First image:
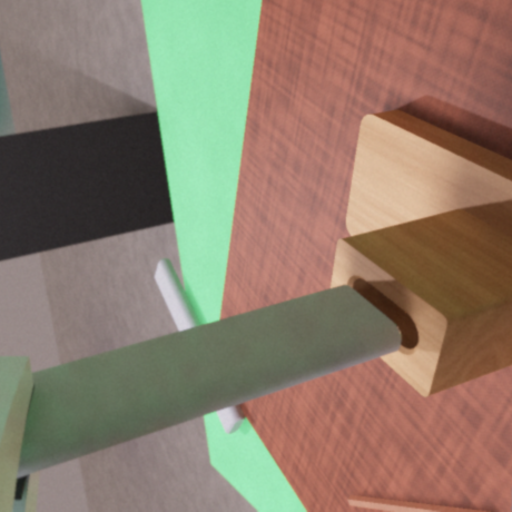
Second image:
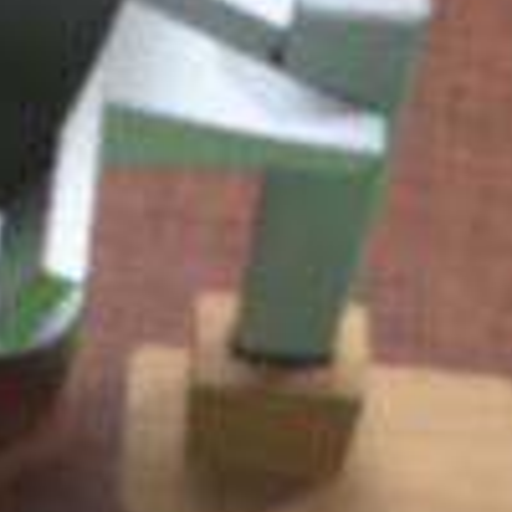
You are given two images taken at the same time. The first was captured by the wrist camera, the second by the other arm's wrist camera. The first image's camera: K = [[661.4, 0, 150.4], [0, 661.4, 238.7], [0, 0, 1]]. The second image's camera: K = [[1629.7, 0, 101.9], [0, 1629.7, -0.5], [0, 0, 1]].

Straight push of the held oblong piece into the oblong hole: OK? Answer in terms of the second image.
Yes. It's lined up and straight, so slide it straight in.
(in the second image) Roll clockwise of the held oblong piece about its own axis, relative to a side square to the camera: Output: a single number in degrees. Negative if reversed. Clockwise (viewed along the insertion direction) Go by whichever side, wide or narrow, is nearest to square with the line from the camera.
-10.6
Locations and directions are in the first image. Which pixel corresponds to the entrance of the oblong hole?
(380, 313)
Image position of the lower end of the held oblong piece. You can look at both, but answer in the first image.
(371, 315)
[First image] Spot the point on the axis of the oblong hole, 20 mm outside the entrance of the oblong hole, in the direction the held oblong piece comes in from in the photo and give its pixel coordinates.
(305, 336)
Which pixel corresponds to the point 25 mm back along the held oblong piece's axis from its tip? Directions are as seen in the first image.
(276, 344)
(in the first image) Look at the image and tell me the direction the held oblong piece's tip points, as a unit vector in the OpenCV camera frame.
[0.92, -0.21, 0.33]
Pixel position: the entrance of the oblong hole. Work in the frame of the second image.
(281, 344)
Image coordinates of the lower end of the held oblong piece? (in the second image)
(284, 338)
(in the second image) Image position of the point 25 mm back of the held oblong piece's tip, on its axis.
(298, 274)
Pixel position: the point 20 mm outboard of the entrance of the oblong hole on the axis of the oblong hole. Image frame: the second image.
(293, 294)
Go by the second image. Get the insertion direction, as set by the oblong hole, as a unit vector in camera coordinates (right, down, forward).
[-0.03, 0.66, 0.75]
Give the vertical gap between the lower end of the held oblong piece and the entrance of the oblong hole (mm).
2.2
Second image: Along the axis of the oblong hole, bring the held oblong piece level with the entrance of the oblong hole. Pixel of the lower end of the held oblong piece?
(282, 344)
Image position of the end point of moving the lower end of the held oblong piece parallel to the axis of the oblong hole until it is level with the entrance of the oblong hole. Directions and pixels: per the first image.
(379, 313)
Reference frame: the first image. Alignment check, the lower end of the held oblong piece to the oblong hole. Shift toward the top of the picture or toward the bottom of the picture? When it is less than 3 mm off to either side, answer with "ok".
ok
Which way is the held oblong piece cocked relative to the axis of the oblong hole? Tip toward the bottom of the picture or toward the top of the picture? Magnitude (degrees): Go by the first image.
0.0 deg
